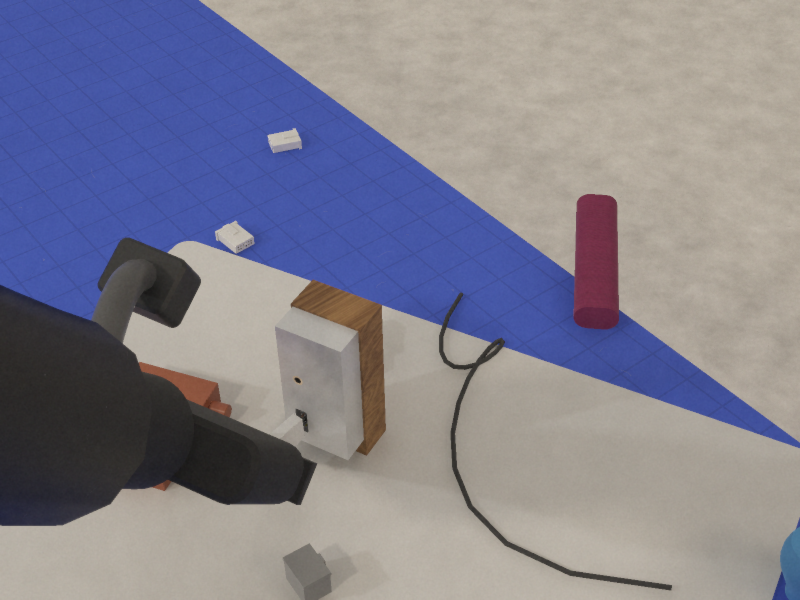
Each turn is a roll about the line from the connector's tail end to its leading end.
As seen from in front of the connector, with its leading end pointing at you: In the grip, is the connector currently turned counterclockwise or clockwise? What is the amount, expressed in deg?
6° clockwise

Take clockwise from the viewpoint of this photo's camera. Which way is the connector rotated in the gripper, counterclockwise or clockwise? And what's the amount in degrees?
6° counterclockwise

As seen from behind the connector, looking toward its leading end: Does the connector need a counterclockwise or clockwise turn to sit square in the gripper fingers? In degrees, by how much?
6° clockwise

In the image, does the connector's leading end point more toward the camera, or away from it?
away
